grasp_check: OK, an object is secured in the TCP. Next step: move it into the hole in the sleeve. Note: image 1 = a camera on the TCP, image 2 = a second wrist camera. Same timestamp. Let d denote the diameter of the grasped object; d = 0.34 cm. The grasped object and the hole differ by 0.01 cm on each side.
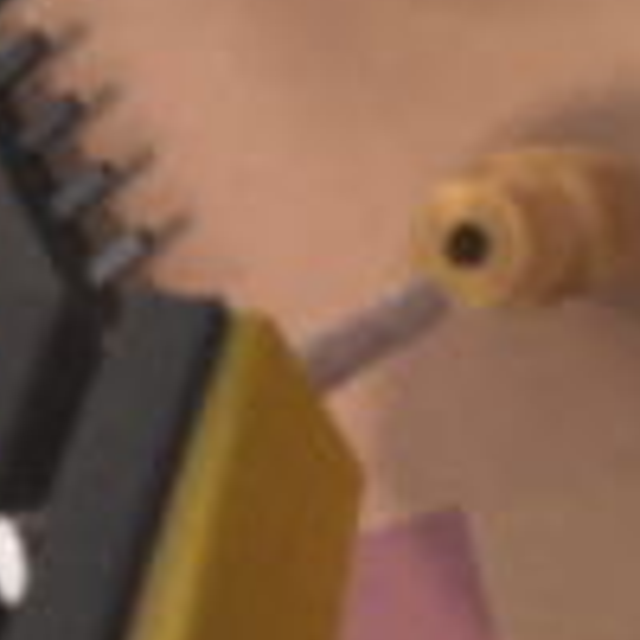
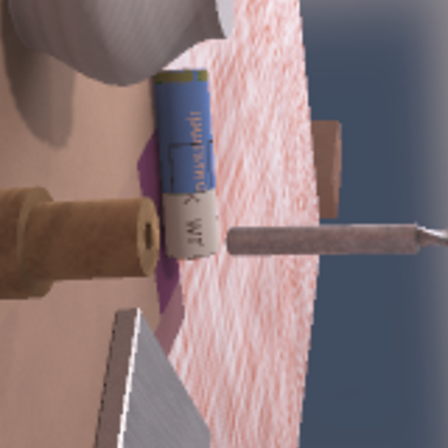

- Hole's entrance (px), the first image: [466, 245]
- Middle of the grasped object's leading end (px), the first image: [426, 302]
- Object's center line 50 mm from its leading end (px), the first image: [17, 554]
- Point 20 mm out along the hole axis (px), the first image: [359, 271]
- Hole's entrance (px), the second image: [148, 236]
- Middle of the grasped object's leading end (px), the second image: [229, 241]
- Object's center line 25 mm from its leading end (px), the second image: [437, 237]
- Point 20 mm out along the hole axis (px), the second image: [309, 228]
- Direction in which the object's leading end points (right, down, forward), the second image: [-0.99, 0.04, 0.13]
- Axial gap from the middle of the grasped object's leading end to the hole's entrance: 11 mm
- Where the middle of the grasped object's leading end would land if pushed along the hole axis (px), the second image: [142, 246]
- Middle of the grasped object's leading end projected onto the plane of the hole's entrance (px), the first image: [477, 286]

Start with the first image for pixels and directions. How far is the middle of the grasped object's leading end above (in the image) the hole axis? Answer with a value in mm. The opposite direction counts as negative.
-3

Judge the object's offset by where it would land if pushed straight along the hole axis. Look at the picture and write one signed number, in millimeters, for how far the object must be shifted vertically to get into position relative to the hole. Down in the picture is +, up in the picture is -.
-3 mm

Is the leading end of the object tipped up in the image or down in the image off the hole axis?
Up

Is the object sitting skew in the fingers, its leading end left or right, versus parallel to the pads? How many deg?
Left, 1.7°

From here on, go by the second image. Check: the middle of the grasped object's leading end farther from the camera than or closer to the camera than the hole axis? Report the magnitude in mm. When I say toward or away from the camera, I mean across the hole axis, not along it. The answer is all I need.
Closer, 3 mm

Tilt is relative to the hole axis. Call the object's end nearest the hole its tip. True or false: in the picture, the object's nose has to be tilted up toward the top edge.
False

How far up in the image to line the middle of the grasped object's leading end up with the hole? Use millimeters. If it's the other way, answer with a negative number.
1
